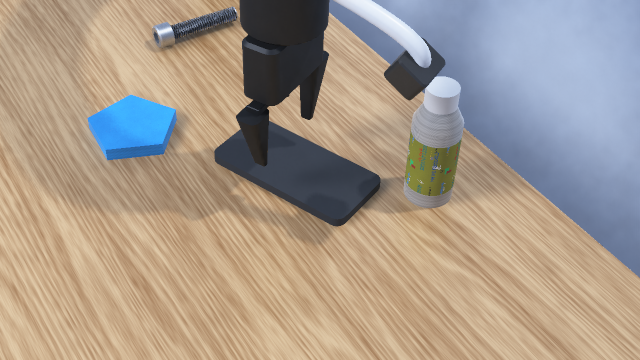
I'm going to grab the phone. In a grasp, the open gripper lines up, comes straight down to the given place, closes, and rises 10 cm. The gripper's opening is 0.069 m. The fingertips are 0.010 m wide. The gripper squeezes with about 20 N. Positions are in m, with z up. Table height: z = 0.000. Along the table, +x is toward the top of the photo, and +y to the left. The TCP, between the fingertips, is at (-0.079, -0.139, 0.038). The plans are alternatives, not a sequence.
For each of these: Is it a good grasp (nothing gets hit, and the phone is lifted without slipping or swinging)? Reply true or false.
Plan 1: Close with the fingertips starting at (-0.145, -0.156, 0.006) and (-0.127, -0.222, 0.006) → false
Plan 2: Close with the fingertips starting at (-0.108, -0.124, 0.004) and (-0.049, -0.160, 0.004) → false
